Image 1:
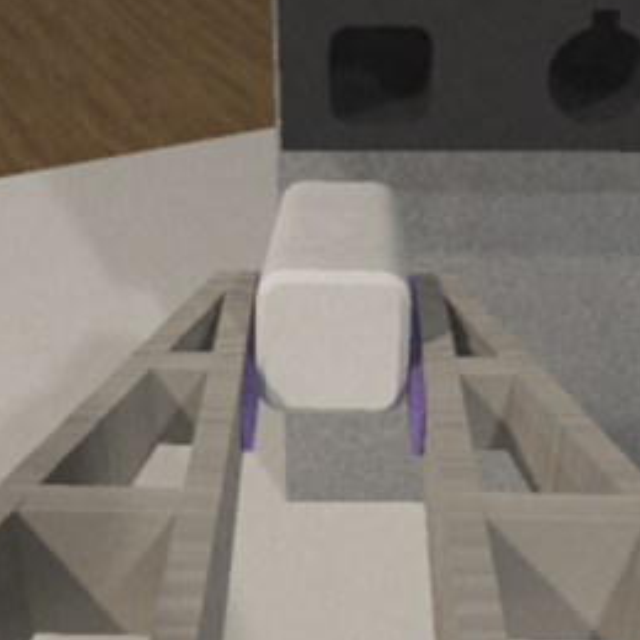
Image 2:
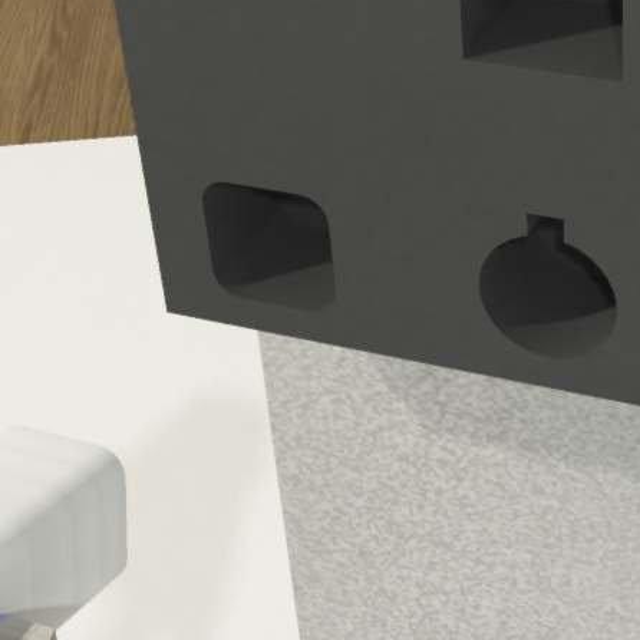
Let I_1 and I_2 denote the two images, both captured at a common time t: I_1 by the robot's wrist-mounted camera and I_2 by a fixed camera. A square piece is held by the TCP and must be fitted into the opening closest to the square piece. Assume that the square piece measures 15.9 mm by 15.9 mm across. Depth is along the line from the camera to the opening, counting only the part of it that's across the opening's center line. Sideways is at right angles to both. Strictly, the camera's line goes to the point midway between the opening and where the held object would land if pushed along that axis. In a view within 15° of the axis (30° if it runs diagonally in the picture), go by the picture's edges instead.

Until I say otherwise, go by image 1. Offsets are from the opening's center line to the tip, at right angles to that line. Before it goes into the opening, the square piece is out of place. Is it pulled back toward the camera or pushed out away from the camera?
Pushed out
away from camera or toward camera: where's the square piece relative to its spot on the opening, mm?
away from camera, 10.1 mm
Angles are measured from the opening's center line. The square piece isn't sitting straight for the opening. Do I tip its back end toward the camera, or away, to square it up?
Away
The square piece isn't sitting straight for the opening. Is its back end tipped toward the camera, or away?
Toward
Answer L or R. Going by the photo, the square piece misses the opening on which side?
L
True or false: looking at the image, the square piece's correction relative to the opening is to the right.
True
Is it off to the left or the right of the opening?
left
